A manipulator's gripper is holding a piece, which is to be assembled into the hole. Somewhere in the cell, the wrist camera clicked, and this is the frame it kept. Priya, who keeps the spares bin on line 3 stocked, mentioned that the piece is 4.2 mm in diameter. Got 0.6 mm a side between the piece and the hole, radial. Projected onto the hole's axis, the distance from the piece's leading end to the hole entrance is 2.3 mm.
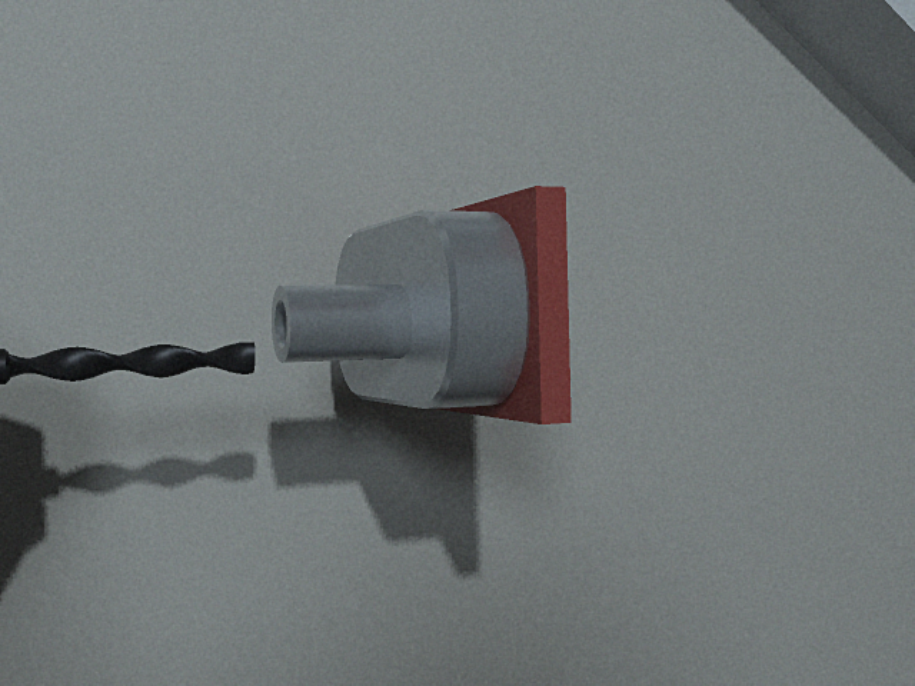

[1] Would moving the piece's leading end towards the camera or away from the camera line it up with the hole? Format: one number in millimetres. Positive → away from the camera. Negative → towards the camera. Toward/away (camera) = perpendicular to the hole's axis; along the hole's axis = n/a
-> -5.5
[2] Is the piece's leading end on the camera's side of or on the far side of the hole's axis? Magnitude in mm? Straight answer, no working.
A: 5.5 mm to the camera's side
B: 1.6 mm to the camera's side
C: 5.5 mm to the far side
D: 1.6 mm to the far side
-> C
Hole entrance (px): (280, 324)
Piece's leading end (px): (253, 357)
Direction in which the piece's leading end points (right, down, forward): [0.91, -0.03, 0.42]
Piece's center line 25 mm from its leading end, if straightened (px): (46, 364)
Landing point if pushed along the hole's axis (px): (271, 357)
